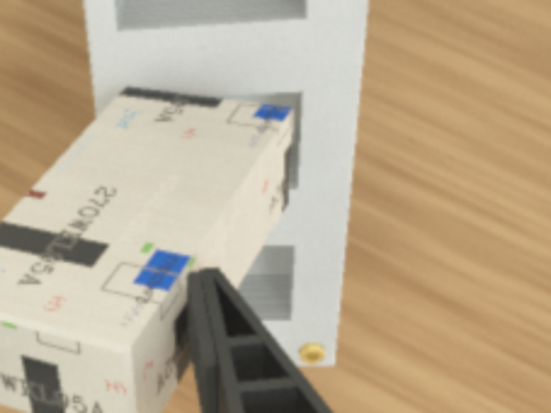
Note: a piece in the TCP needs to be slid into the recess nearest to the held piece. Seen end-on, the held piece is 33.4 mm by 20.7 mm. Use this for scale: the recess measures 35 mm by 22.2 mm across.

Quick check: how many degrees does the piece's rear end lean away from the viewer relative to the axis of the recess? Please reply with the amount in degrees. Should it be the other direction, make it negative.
1
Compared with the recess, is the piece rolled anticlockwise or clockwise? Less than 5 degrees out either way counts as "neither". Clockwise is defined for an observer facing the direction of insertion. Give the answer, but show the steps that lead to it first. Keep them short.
Across its leading end, its midline runs from [135, 131] to [287, 154]
Matched to the recess, that would run from [135, 131] to [287, 154]
So it's rolled about 0°
Answer: neither
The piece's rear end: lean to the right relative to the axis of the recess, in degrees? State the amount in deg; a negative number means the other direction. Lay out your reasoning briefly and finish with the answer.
Leading end at [208, 142]
50 mm back along its center line: [94, 294]
If it were straight, that would be at [196, 307]
The difference has a component of 104.1 px to the left
At about 6.17 px/mm, that's 104.1 / 6.17 = 16.9 mm
Its rear end leans asin(16.9 / 50) = 20° that way, so its leading end points to the right
Answer: -20
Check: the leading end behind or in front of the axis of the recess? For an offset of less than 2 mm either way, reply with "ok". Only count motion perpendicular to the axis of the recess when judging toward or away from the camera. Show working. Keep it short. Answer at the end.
Leading end at [208, 142], recess at [212, 145]
Gap along the axis ≈ 7.1 mm
Pushed straight in, it lands at [210, 124]
Its miss has a component of 21.3 px toward the viewer
Scale that way ≈ 4.36 px/mm
Offset = 21.3 / 4.36 = 4.9 mm
Answer: In front
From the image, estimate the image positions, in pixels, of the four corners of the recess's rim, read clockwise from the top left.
[123, 100], [302, 91], [298, 188], [131, 193]
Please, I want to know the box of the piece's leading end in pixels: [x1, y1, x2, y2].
[132, 88, 290, 197]
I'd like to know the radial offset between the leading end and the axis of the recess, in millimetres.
4.9 mm
